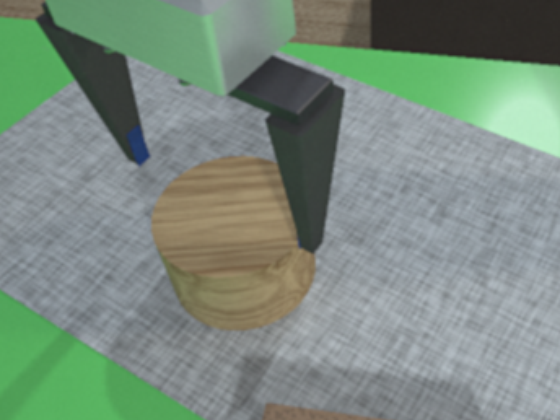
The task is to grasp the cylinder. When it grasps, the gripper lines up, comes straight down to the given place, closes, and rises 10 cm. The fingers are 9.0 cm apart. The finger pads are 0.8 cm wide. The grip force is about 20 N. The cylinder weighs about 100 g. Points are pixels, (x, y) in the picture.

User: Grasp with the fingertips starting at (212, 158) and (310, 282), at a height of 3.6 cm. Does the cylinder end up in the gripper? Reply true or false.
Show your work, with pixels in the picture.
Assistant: Way in: clear.
The fingers overlap it by 0.7 cm from their tips.
Width at the pads: 6.7 cm
Once gripped, the pads press on it about 15° from head-on.
Weight: about 100 g
Center of mass: (238, 241), 1.1 cm horizontally from the middle of where it's gripped
The pads can hold that.
Answer: true
